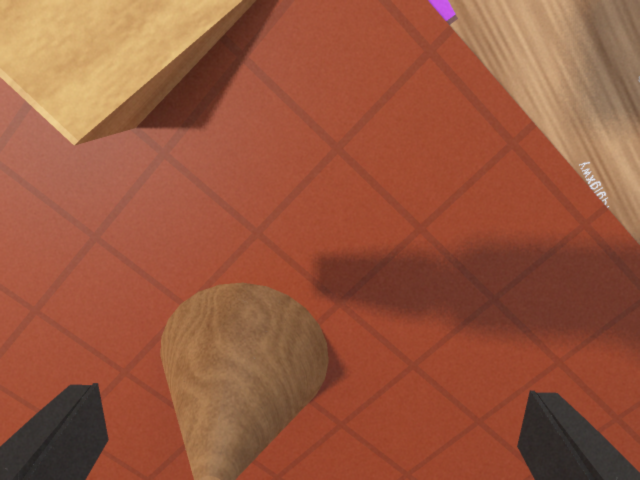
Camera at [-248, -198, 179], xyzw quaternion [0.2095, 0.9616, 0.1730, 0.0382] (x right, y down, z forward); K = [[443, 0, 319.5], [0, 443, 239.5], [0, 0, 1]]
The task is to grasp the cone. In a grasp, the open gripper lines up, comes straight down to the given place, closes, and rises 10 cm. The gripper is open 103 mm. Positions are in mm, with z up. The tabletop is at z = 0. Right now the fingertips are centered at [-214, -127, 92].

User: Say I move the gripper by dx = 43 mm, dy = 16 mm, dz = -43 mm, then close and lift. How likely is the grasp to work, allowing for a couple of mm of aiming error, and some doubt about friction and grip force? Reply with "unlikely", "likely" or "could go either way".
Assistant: could go either way

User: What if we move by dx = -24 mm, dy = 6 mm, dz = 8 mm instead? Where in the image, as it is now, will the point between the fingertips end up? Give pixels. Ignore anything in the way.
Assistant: [422, 423]

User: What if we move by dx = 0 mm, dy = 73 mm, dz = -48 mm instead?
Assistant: [392, 460]

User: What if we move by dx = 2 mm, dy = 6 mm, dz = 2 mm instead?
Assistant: [318, 442]

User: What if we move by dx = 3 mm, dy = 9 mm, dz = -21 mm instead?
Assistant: [318, 388]

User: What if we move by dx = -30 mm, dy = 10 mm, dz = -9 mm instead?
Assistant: [433, 378]

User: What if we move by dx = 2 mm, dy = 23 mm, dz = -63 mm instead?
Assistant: [337, 344]

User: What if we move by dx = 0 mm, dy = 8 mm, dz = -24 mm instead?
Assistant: [326, 377]
